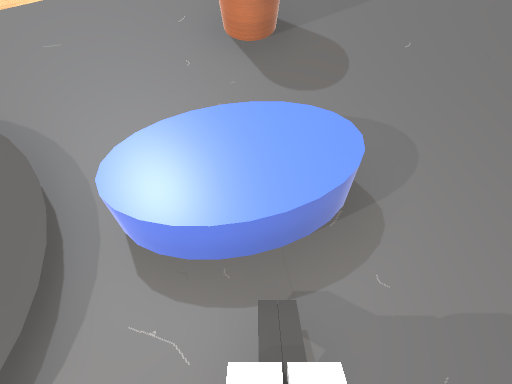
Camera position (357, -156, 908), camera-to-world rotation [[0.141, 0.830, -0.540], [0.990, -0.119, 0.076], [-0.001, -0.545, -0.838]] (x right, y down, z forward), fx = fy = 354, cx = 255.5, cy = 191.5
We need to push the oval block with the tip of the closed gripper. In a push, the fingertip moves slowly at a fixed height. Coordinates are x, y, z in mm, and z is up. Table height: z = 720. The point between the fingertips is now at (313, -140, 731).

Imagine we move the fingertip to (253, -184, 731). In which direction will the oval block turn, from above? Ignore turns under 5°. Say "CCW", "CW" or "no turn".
CW

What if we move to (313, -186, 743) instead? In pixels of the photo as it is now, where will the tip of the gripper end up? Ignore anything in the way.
(179, 318)

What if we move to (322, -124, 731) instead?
(312, 323)
